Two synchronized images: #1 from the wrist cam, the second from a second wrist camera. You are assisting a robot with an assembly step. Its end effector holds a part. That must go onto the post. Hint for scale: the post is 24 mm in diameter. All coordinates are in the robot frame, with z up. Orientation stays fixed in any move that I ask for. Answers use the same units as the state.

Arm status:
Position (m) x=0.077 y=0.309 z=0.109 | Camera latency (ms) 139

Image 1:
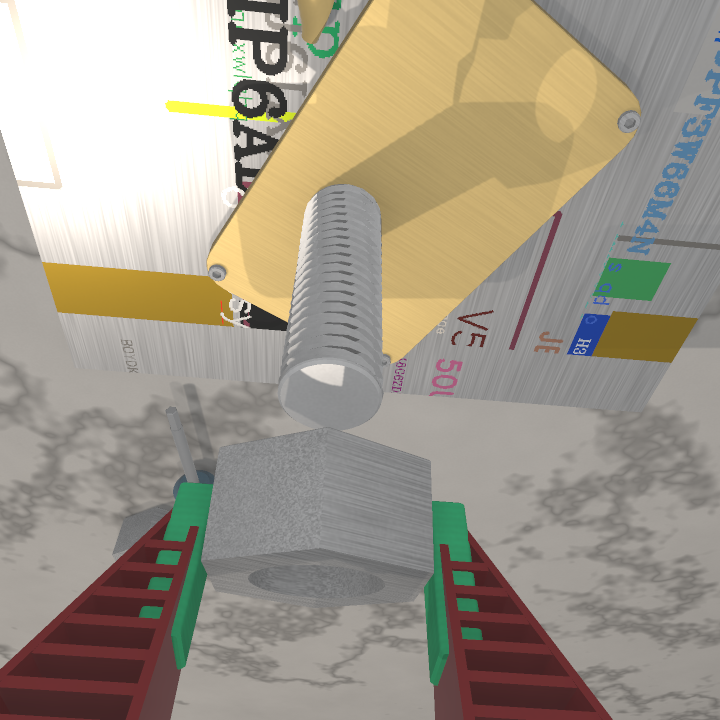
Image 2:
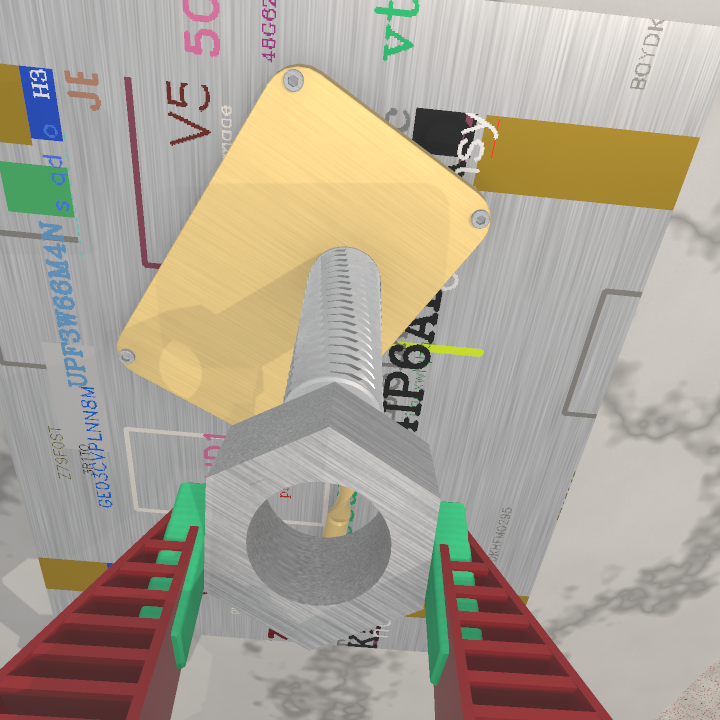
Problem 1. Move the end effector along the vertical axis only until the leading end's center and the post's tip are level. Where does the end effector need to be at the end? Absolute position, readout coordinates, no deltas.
x=0.077 y=0.309 z=0.089
